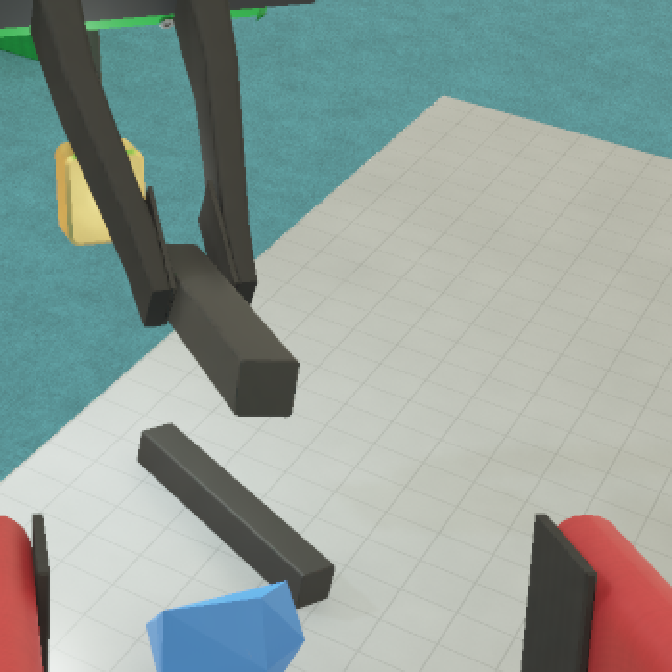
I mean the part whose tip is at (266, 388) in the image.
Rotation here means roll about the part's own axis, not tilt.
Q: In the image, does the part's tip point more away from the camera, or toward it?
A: toward

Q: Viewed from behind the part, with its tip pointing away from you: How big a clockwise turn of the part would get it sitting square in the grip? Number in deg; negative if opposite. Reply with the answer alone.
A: 7.6

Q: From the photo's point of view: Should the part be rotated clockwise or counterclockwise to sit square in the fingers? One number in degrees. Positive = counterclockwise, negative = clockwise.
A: 7.6
